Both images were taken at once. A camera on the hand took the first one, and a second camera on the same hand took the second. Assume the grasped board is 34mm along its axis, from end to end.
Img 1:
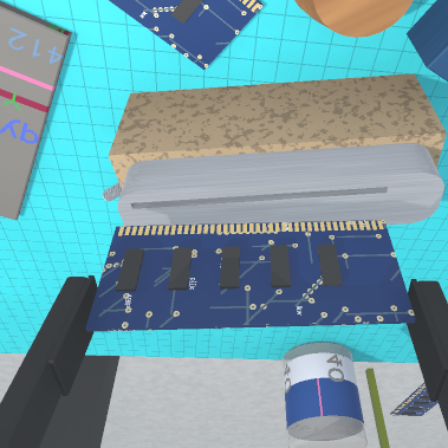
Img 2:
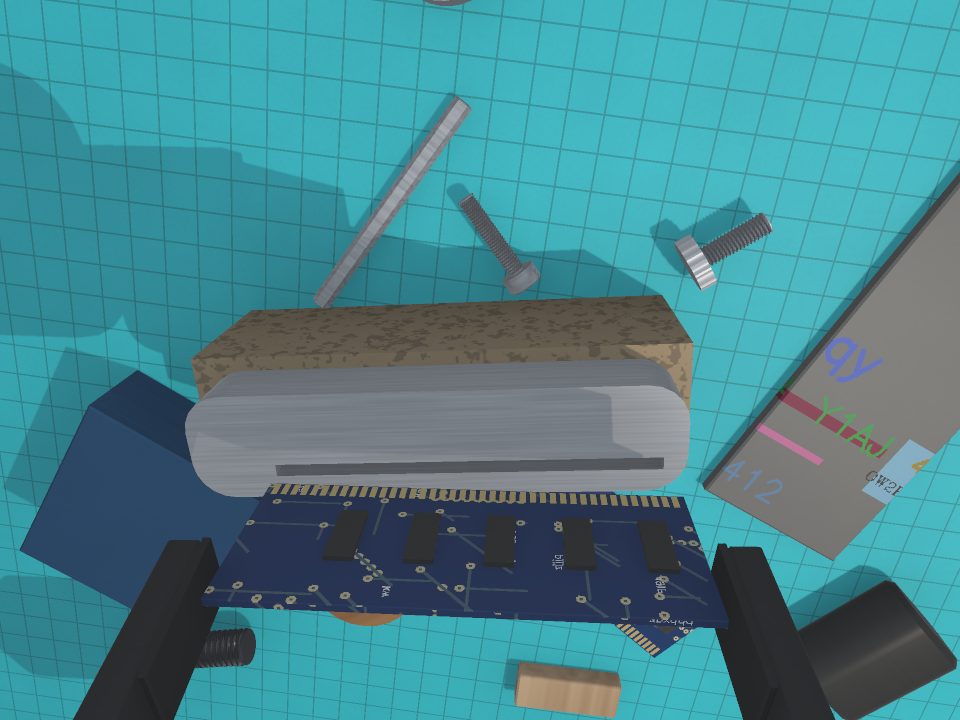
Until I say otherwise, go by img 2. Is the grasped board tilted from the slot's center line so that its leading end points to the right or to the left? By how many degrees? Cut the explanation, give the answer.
0°
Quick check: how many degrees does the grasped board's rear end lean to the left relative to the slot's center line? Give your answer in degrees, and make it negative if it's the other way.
0
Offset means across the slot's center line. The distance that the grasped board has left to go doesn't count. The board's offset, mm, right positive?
2 mm
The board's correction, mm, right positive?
-2 mm
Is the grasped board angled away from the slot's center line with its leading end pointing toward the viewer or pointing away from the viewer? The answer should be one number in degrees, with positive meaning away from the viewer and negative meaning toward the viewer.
-1
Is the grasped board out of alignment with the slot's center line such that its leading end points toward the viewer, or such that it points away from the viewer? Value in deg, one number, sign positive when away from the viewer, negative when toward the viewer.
-1
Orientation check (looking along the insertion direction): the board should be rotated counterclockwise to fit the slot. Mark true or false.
True
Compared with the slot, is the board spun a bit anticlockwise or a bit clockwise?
clockwise
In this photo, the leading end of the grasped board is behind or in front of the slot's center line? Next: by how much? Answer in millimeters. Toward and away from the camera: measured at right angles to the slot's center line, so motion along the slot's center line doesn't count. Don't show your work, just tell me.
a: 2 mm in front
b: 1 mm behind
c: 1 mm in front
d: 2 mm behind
c
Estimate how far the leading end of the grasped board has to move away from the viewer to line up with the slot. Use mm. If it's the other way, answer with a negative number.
1
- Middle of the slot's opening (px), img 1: (258, 198)
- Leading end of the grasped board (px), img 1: (251, 224)
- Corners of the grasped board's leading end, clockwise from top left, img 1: (122, 225), (378, 219), (377, 223), (123, 228)
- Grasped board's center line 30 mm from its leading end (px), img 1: (251, 311)
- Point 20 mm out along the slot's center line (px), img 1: (259, 247)
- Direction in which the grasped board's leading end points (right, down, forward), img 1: [-0.02, -0.66, 0.75]
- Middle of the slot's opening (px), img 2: (465, 467)
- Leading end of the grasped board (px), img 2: (473, 492)
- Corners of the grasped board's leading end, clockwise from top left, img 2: (280, 482), (673, 495), (672, 502), (281, 489)
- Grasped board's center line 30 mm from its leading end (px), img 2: (461, 595)
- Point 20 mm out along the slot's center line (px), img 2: (457, 519)
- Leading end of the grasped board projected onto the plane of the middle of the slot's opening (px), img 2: (477, 465)
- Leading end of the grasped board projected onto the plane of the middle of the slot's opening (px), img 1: (250, 199)
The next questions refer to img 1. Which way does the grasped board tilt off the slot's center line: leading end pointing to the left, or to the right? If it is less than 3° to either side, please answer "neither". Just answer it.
neither
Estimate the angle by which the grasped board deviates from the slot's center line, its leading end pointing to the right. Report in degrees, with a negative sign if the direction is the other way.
0
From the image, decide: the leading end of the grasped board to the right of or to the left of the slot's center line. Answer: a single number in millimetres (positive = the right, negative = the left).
-3
